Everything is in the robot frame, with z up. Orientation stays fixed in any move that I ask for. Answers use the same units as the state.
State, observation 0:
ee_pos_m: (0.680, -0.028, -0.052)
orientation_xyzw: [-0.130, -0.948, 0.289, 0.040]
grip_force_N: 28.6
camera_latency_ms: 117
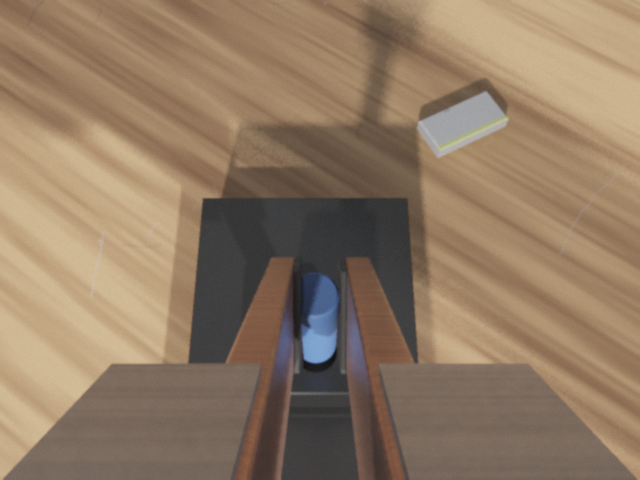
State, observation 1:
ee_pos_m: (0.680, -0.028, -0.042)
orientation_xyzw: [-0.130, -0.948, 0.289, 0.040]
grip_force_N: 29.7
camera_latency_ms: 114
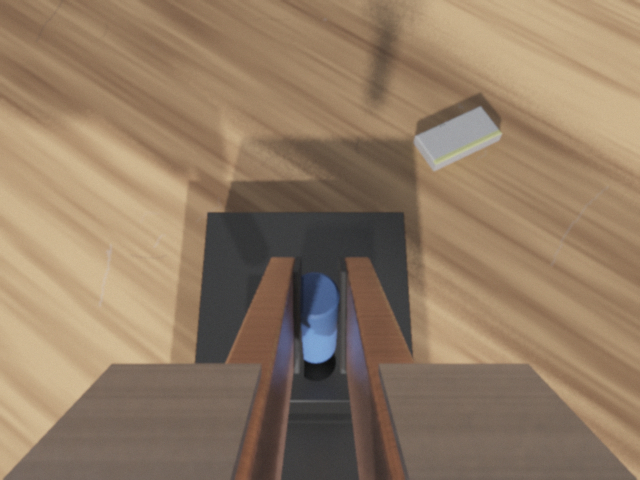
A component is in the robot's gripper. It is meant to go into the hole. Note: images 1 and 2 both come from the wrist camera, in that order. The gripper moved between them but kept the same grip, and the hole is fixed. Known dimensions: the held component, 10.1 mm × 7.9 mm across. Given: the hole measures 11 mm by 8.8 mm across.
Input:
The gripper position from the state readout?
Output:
(0.680, -0.028, -0.042)

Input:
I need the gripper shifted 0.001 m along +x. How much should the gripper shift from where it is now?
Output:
(0.001, 0.000, 0.000)

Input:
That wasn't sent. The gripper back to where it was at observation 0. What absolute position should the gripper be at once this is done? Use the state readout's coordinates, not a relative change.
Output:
(0.680, -0.028, -0.052)

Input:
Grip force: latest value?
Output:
29.7 N
